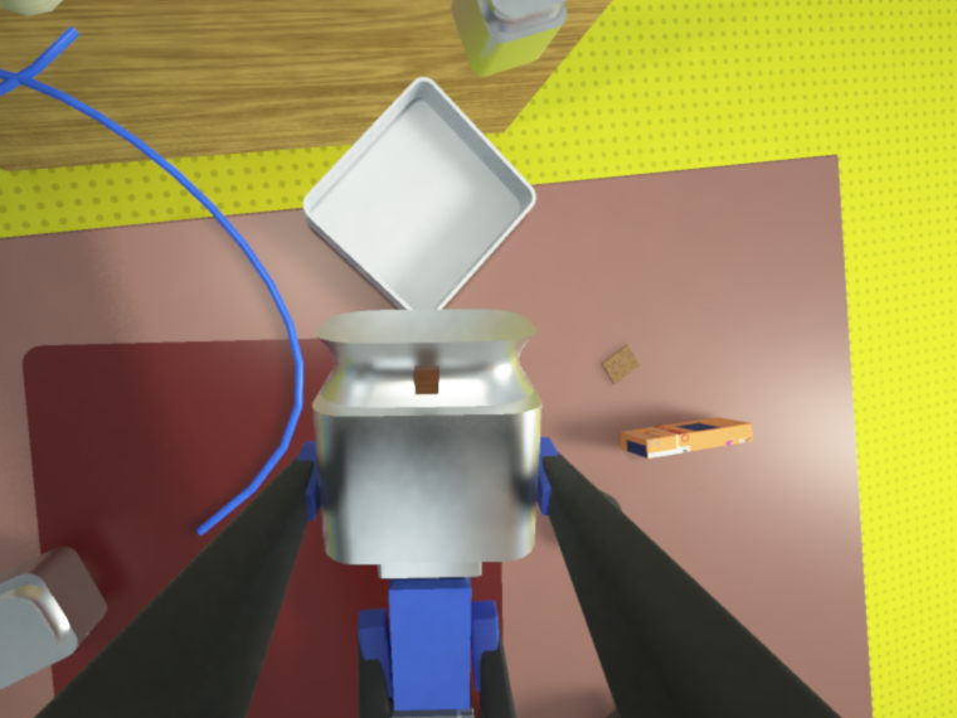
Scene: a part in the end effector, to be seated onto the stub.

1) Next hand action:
It's lined up and straight, so guide it straight on.
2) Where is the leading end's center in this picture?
(429, 556)
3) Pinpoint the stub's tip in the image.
(429, 567)
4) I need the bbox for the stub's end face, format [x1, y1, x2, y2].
[395, 556, 464, 580]
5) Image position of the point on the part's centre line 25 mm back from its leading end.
(428, 487)
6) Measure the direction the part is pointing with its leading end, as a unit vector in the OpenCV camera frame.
[0.01, 0.95, 0.32]
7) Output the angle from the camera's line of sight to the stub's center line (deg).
52
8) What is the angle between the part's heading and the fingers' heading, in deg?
90
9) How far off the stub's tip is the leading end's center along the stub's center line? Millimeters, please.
5 mm
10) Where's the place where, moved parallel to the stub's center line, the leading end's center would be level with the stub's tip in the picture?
(429, 568)
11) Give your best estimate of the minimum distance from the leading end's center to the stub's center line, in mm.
0
